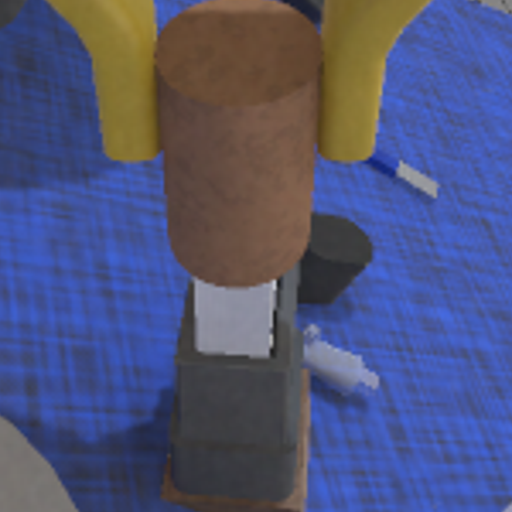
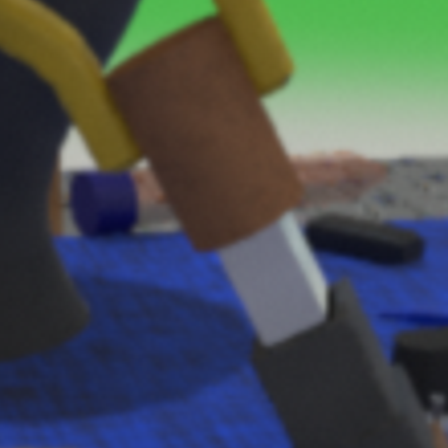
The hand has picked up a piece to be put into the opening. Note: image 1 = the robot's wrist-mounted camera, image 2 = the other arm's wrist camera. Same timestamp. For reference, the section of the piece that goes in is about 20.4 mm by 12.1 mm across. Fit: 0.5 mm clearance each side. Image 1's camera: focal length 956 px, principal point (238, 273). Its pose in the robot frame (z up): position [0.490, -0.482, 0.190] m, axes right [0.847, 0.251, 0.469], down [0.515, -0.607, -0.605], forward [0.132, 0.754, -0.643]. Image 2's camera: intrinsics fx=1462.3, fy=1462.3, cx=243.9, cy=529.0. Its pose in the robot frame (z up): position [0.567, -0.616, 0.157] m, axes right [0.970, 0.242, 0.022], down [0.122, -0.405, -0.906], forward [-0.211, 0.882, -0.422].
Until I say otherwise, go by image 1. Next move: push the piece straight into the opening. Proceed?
No. Tilt the piece's rear end 2° away from the camera, pivoting on its tip. Shift the piece 0.22 cm away from the camera. Then guide it straight in.
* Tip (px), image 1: (239, 311)
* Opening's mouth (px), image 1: (240, 306)
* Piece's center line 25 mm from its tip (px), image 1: (238, 204)
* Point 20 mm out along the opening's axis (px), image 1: (240, 220)
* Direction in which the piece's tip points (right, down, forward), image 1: [0.00, 0.69, 0.72]
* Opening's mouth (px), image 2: (299, 316)
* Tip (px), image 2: (297, 315)
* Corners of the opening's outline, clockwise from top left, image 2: (270, 314), (332, 286), (331, 318), (265, 349)
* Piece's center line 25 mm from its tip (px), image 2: (236, 194)
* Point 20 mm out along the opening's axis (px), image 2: (252, 220)
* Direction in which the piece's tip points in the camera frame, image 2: [0.45, 0.80, 0.39]
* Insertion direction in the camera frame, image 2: [0.44, 0.82, 0.35]
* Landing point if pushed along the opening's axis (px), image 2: (299, 320)
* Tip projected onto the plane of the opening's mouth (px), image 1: (238, 314)
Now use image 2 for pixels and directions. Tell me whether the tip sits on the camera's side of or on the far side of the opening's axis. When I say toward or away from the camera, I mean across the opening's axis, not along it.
Camera's side
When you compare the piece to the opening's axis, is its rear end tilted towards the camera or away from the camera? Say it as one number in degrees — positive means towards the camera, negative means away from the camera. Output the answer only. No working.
2
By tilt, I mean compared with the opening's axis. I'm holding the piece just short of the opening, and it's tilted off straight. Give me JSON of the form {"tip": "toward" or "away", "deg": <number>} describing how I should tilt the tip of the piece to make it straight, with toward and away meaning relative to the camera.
{"tip": "toward", "deg": 2}
